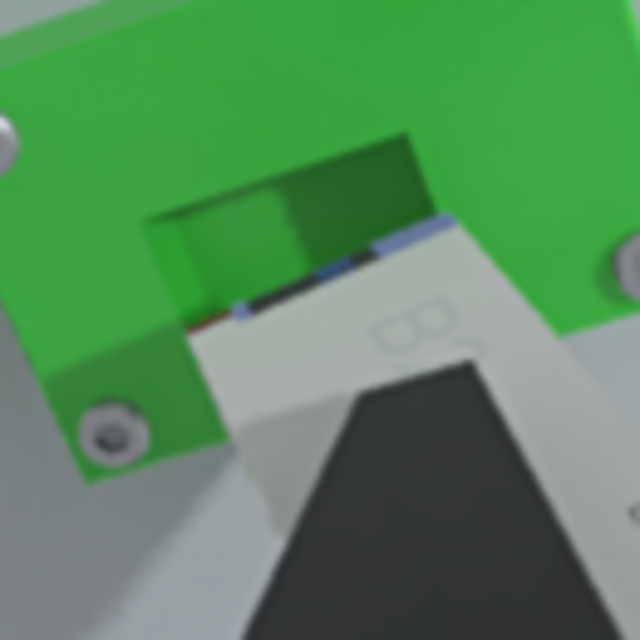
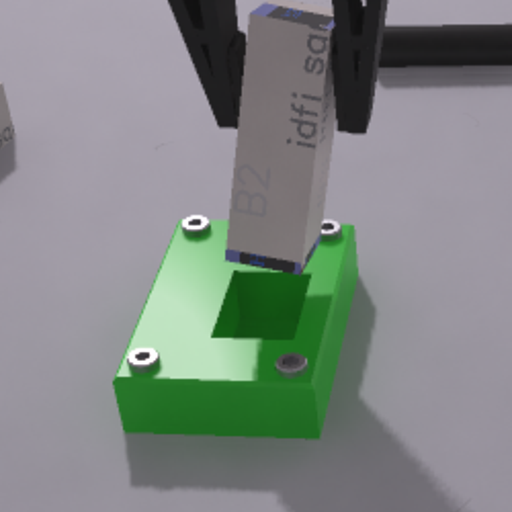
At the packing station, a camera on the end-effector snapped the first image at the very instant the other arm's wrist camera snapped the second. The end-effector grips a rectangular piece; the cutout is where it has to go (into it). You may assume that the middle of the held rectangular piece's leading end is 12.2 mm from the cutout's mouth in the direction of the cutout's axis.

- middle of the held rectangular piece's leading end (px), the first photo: (344, 344)
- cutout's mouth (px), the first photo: (305, 262)
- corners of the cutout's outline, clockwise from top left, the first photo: (137, 221), (407, 131), (470, 302), (208, 385)
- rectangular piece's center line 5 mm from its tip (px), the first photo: (363, 374)
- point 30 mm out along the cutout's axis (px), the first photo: (296, 426)
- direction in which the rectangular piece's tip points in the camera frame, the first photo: [-0.30, -0.39, 0.87]
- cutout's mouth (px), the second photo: (262, 304)
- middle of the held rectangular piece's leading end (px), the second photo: (273, 251)
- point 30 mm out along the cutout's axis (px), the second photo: (246, 185)
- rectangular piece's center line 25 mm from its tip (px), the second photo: (286, 138)
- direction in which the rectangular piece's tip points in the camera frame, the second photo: [-0.19, 0.88, 0.43]
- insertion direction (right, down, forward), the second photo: [-0.02, 0.74, 0.67]
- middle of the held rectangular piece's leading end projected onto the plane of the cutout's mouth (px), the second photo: (279, 298)
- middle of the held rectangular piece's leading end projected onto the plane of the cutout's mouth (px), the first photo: (344, 284)

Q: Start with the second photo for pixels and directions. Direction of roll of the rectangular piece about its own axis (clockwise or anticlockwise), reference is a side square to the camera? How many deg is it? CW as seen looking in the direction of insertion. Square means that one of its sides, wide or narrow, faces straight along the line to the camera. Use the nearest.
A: 9° clockwise

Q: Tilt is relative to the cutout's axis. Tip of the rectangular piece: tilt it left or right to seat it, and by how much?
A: Right by 13°

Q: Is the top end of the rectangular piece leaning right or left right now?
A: Right

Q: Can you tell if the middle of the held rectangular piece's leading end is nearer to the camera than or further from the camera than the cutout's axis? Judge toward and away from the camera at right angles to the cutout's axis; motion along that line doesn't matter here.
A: further

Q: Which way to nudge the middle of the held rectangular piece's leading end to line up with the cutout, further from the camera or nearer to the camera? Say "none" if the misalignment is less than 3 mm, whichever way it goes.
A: none

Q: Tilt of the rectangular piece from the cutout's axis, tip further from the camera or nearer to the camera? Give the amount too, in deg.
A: 13° nearer

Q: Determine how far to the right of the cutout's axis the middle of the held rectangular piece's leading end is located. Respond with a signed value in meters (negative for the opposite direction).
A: 0.0039

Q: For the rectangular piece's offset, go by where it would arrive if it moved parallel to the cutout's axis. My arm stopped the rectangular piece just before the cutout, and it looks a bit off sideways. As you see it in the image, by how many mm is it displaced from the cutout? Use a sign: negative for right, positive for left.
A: -3.9 mm

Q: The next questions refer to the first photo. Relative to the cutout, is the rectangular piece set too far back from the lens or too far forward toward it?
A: Too far back from the lens, 2.1 mm.

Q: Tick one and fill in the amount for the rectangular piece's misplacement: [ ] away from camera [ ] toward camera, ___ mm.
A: Away from camera, 2.1 mm

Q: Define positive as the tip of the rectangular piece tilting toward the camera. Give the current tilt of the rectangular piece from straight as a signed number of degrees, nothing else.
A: 3

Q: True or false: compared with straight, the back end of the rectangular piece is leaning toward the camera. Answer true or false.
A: false
